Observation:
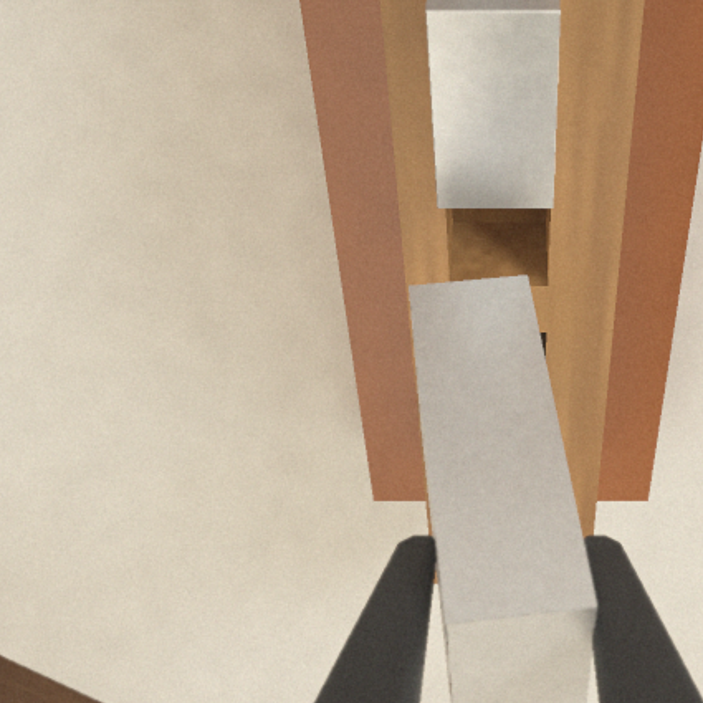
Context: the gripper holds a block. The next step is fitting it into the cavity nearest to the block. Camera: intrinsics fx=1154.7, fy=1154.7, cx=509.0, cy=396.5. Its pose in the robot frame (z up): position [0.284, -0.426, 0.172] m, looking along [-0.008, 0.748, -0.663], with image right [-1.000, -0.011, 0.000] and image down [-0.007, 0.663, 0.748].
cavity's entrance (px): [498, 218]
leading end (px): [470, 356]
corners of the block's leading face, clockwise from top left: [408, 285], [527, 274], [525, 418], [421, 428]
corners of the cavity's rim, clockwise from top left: [442, 143], [553, 143], [548, 286], [449, 286]
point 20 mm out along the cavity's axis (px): [497, 323]
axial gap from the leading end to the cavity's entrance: 33.9 mm
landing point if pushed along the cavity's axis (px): [476, 166]
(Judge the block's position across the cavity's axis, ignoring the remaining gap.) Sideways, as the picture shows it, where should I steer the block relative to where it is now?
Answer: Further right
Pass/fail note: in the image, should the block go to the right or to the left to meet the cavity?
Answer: To the right
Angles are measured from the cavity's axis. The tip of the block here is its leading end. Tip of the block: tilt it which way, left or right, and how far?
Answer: 8° to the right
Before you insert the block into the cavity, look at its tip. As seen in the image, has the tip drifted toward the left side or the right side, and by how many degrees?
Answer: The left side, 8 degrees
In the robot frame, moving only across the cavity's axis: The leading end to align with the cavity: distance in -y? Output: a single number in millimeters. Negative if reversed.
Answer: -8.7
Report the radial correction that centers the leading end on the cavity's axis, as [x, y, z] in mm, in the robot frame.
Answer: [-2.8, 8.7, 0.0]
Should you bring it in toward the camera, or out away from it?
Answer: Out away from it
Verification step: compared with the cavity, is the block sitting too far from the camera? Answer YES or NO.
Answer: NO
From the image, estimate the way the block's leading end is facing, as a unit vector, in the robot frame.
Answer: [0.13, 0.00, -0.99]
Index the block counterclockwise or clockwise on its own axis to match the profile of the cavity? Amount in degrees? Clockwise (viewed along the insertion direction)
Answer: 0 deg
